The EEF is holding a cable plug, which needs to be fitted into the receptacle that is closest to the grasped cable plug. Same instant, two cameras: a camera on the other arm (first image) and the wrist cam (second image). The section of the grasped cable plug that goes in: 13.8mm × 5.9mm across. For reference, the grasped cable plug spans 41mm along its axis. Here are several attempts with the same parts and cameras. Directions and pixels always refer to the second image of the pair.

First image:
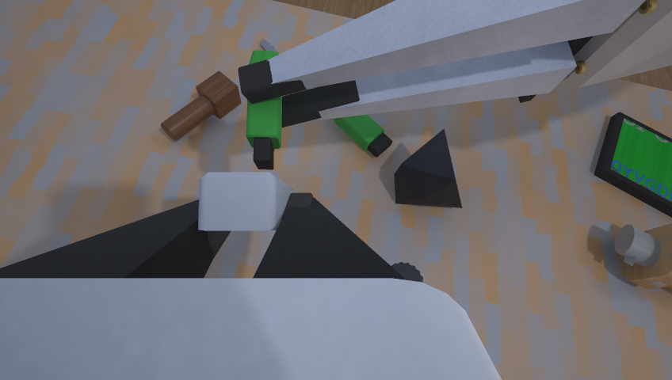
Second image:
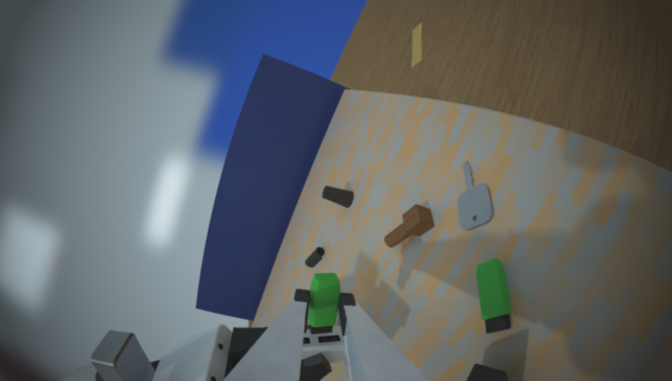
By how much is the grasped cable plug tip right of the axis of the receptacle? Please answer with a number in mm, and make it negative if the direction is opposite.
-5.6

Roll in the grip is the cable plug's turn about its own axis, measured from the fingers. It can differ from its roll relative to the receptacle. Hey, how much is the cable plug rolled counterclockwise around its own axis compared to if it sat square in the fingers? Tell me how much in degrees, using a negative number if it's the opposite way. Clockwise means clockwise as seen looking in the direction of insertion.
15

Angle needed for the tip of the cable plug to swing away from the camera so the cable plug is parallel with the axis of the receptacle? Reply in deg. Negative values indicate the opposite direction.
1

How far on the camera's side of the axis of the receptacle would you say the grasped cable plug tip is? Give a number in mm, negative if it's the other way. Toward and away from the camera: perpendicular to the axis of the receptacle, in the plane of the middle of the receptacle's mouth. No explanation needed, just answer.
-0.6

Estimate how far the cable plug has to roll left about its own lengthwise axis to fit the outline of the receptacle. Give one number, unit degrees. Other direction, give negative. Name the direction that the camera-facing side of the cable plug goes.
6

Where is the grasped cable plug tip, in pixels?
(320, 330)

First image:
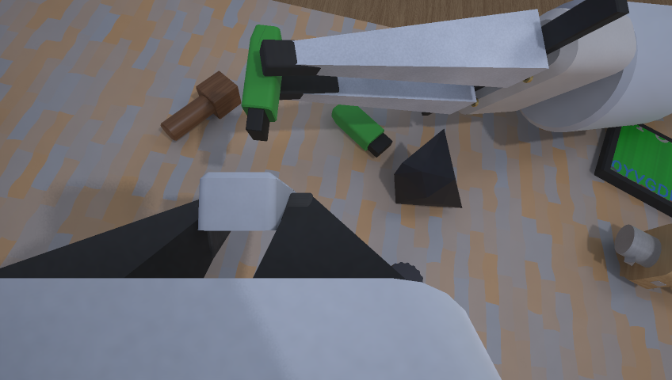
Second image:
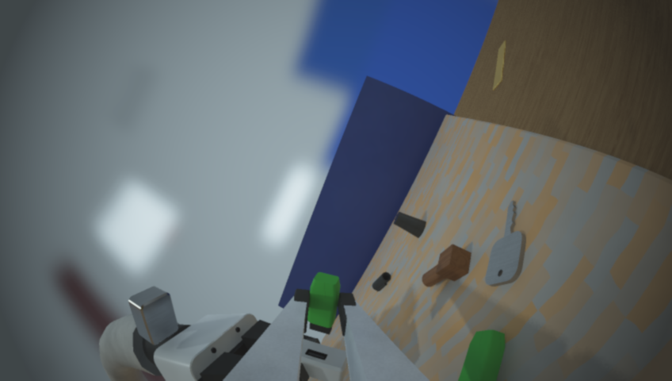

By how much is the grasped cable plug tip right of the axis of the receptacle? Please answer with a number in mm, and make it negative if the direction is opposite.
1.2

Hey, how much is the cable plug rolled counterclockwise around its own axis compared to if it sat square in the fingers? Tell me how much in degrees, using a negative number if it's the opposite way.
-17

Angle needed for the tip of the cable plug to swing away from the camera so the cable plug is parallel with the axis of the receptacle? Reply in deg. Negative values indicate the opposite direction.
-6

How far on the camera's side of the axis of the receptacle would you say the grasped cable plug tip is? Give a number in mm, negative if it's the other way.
-5.4

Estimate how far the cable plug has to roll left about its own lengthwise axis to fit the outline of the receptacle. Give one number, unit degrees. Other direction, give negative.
2

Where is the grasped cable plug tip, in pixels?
(320, 329)

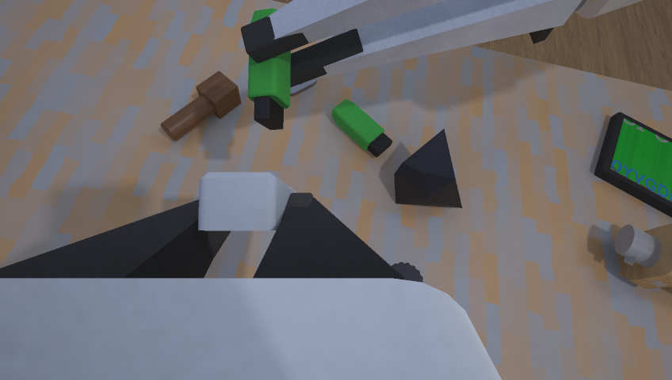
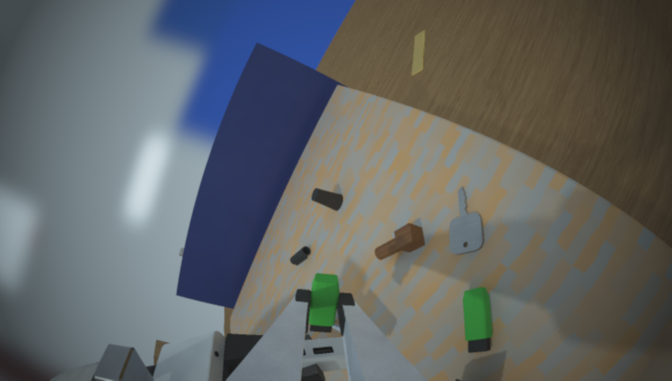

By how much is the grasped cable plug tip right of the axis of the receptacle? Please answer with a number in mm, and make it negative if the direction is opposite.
-3.5

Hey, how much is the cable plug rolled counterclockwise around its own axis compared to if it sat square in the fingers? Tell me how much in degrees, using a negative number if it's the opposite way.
0

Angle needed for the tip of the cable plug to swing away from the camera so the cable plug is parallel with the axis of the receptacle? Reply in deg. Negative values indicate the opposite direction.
0

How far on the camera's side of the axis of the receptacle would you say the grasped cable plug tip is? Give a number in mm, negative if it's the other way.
0.8

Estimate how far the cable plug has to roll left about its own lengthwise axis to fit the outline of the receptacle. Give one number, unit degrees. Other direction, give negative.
-13

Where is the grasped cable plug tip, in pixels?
(320, 329)

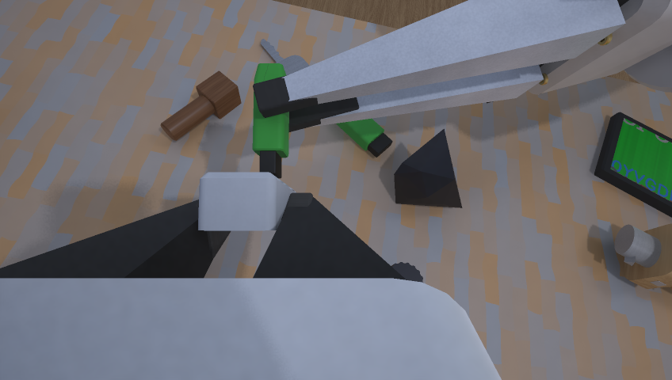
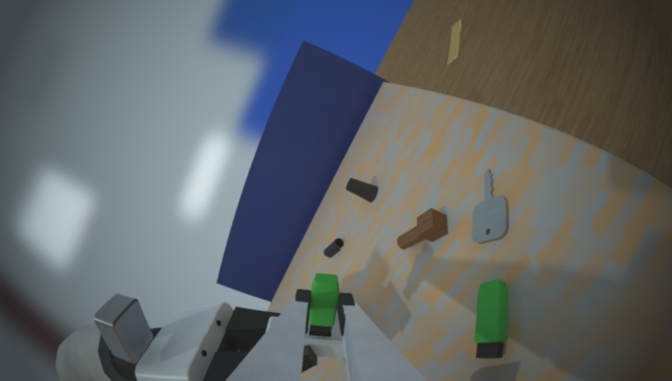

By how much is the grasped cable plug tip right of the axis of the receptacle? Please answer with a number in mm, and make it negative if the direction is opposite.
0.0

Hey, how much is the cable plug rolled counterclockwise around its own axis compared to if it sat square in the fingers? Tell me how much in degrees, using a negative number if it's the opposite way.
0

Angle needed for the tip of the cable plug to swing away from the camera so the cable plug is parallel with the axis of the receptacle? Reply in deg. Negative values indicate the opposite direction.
0

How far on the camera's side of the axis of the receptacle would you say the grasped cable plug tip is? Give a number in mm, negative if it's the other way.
0.0

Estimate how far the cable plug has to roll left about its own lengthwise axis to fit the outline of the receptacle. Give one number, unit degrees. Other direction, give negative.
0

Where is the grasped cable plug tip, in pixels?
(320, 329)

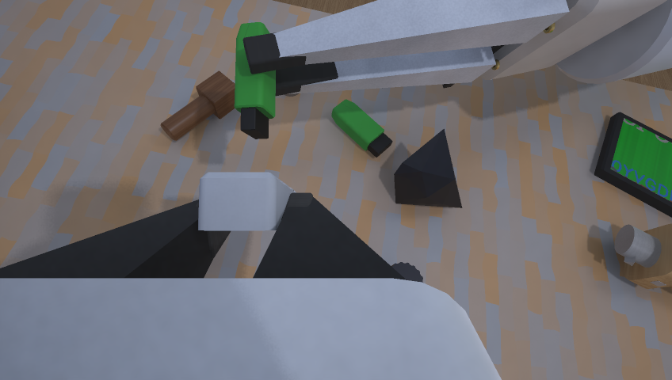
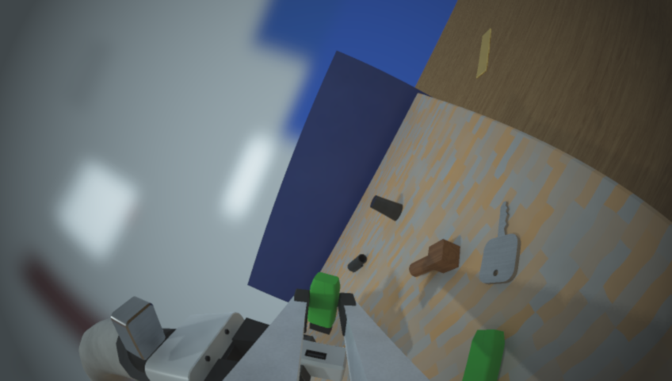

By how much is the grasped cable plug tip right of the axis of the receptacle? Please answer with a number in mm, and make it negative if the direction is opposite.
1.2

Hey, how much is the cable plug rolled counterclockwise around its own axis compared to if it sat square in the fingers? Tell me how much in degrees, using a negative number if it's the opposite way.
-19

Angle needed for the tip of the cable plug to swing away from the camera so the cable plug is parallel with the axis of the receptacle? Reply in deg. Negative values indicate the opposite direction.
0

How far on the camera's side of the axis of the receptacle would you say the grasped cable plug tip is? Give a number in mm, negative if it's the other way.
-6.4

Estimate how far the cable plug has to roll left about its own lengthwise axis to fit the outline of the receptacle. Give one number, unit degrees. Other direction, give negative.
-9

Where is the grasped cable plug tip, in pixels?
(320, 329)
